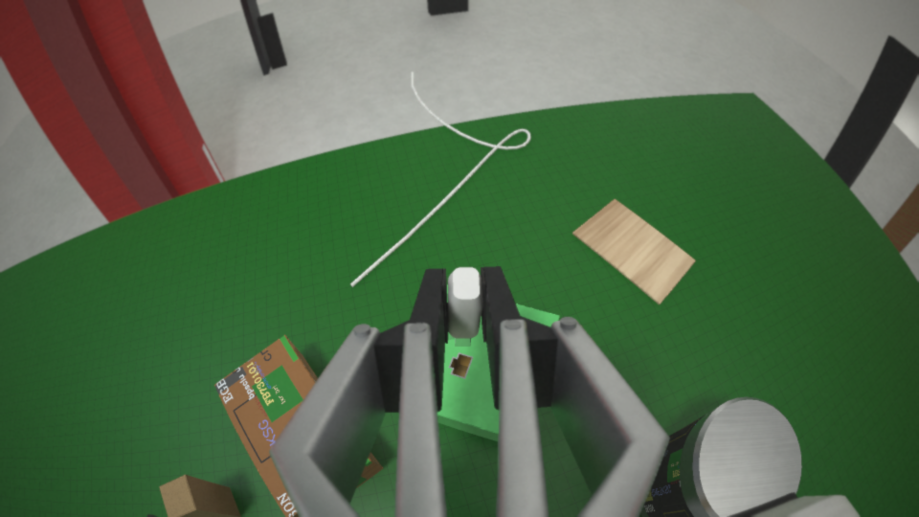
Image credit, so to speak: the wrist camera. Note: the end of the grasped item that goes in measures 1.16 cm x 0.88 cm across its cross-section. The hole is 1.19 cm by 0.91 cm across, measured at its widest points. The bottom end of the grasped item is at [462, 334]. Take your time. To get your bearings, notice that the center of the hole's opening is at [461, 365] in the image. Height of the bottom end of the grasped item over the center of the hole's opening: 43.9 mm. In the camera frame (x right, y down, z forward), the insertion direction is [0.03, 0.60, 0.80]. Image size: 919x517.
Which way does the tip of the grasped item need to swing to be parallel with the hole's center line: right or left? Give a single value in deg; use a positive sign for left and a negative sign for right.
-3
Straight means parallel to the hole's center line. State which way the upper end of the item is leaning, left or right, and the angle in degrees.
Right, 3 degrees
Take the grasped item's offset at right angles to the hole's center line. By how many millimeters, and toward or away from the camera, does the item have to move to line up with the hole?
2.8 mm away from the camera.
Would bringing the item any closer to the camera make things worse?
Yes
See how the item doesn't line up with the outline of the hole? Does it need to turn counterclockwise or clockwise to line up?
clockwise
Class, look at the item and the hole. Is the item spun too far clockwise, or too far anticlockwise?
anticlockwise
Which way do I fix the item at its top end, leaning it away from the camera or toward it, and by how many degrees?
Away from the camera, 2°
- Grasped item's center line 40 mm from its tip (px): [465, 288]
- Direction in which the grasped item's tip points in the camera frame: [-0.03, 0.56, 0.83]
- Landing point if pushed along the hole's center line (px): [463, 370]
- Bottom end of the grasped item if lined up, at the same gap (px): [459, 328]
